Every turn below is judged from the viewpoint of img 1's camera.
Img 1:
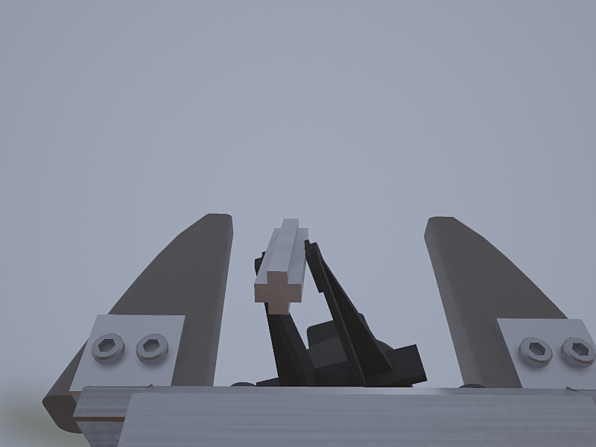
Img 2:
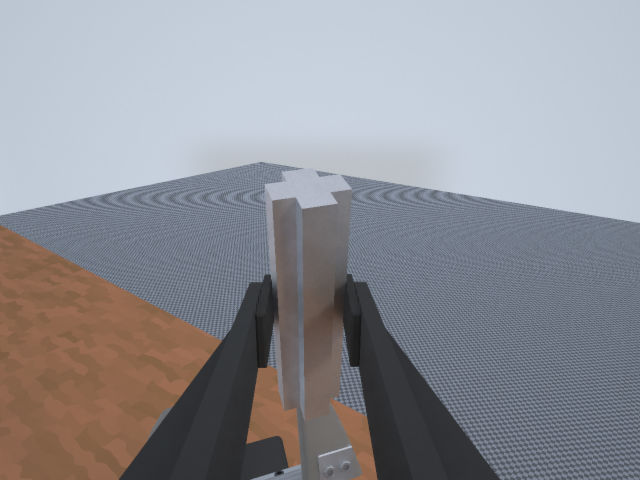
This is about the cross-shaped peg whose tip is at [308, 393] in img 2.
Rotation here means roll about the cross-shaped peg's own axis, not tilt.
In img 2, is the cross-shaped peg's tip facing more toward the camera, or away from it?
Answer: away
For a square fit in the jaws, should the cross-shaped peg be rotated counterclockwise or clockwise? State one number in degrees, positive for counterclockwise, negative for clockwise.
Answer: 16
